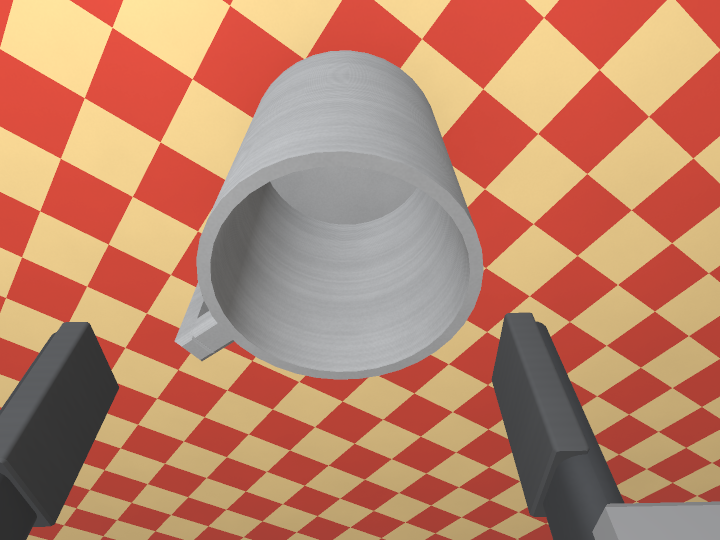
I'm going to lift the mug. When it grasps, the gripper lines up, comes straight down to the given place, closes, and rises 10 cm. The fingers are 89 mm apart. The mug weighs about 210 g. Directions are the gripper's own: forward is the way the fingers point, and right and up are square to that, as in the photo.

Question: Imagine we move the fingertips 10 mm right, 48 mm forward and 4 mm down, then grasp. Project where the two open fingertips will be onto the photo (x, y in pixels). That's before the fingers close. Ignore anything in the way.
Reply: (204, 250) and (493, 244)

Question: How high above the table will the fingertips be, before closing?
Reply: 66 mm

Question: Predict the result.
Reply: It's held firmly, and lifts cleanly.
